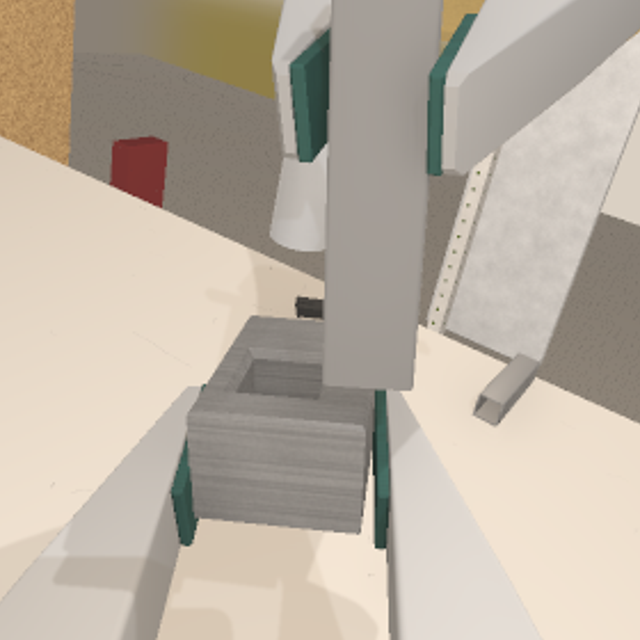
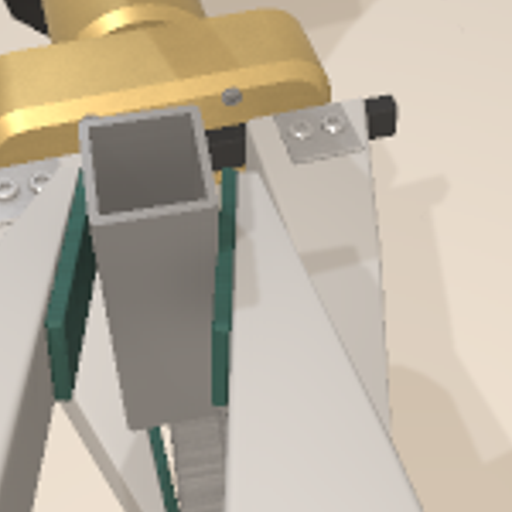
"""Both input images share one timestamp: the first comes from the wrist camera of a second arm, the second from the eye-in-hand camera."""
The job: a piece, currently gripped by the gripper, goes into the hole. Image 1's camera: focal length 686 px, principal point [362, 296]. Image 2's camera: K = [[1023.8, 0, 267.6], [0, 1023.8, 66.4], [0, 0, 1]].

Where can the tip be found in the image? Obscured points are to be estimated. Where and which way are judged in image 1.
[369, 367]

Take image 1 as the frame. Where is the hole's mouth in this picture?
[283, 372]

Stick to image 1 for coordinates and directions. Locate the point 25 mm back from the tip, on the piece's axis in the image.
[376, 227]

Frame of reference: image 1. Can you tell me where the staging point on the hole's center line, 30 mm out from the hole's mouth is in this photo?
[284, 222]

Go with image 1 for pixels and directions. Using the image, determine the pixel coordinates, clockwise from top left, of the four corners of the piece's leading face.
[331, 345], [412, 351], [413, 391], [321, 385]

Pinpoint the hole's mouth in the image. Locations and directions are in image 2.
[276, 446]

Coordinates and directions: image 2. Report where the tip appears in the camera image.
[166, 380]

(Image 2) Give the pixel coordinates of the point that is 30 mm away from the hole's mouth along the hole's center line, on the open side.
[285, 378]

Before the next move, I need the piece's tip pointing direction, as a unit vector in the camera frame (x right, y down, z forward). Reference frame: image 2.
[-0.04, 0.63, 0.78]

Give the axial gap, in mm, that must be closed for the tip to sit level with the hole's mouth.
8.4 mm

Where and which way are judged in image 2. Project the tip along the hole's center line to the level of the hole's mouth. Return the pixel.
[168, 398]

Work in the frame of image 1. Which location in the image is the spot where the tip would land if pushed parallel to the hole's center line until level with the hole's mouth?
[367, 409]

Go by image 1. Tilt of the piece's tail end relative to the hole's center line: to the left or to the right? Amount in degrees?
0°

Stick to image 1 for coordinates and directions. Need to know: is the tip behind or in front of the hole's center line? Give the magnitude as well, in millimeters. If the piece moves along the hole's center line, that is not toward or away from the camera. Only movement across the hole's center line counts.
13.5 mm in front

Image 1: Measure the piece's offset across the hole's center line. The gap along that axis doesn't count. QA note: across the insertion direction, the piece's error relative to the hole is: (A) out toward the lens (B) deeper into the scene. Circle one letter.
A

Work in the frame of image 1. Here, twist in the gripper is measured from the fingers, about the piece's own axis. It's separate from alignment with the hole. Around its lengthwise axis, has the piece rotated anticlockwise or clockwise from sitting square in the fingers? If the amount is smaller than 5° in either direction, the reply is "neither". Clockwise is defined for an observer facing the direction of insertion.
anticlockwise

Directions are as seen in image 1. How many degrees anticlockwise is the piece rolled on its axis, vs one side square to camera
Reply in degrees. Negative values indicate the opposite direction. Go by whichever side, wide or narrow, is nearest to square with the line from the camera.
-2

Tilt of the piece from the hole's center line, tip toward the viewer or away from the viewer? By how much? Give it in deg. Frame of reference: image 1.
0°

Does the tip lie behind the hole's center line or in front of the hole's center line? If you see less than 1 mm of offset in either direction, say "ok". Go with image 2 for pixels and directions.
behind

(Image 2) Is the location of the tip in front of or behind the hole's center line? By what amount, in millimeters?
8.5 mm behind
